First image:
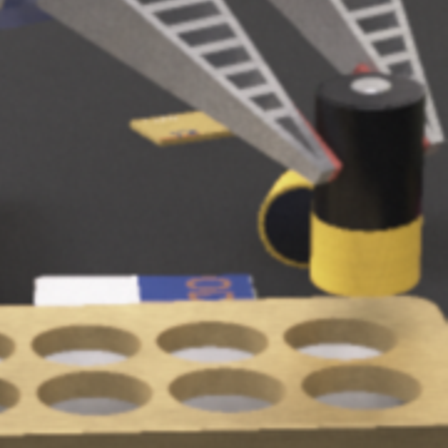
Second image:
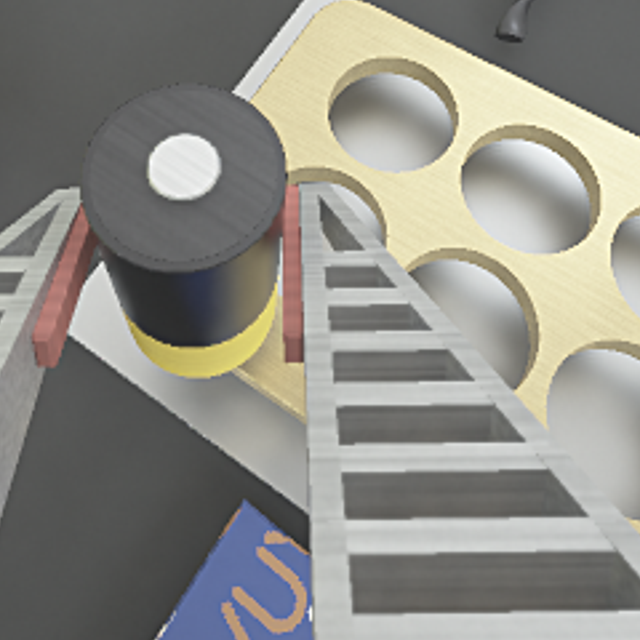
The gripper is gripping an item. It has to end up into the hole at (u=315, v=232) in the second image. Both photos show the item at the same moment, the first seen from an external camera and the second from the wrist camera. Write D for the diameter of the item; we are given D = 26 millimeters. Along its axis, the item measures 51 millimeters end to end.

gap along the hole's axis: 6.9 mm
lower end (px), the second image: (201, 299)
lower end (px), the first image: (364, 277)
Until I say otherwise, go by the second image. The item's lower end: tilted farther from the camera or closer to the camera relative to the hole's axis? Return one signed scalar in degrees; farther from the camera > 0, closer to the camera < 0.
-1.8
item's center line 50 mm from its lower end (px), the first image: (370, 89)
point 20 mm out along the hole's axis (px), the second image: (317, 191)
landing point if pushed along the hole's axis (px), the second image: (205, 309)
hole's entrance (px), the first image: (340, 338)
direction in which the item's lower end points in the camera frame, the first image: [0.10, 0.90, 0.43]
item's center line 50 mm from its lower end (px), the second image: (184, 169)
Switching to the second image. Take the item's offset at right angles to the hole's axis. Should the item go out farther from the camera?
Yes
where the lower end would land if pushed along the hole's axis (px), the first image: (363, 303)
